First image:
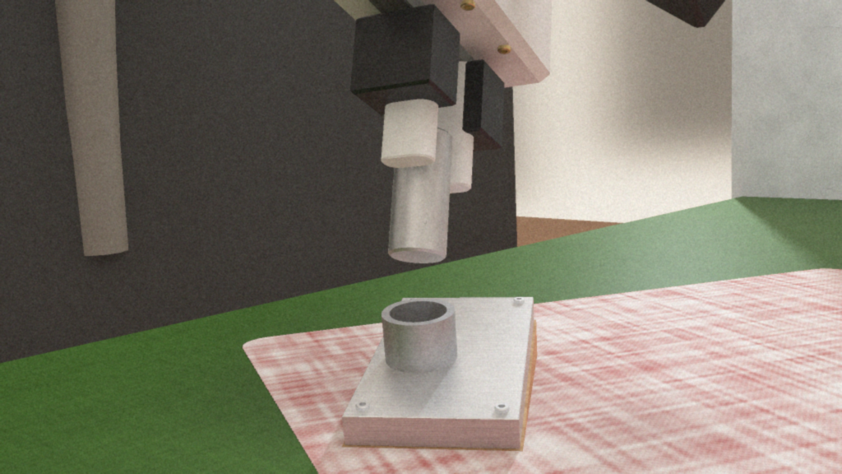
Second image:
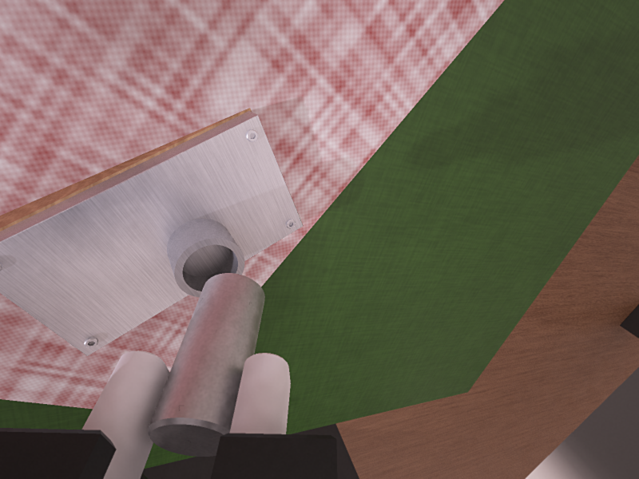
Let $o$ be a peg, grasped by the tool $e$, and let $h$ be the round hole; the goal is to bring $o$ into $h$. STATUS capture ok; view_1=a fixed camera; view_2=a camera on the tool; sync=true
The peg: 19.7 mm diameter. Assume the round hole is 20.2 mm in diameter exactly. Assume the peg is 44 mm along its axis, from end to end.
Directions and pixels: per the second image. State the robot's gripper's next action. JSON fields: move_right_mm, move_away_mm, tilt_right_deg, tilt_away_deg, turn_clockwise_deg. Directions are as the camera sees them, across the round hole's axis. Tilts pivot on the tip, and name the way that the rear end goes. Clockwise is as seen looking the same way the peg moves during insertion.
{"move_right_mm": -3.4, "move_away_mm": 2.0, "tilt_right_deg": 32, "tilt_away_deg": -1, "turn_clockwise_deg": 0}
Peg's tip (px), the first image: x=416, y=257
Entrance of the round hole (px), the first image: x=418, y=311
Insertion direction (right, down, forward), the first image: [0.07, 0.96, 0.28]
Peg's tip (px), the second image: x=235, y=292
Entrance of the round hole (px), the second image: x=211, y=268
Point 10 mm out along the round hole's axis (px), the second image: x=218, y=283
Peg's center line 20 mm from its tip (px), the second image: x=219, y=346
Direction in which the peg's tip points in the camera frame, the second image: [0.02, -0.63, 0.78]
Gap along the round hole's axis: 21 mm
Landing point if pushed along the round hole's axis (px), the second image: x=217, y=260
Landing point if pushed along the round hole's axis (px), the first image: x=421, y=315
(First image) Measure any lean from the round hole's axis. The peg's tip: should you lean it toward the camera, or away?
away
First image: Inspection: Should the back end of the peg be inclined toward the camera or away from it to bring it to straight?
The back end should be inclined 31° toward the camera.
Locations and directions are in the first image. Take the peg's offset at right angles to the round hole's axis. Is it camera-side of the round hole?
Yes.
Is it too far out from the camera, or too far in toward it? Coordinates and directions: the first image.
Too far in toward the camera, 4 mm.
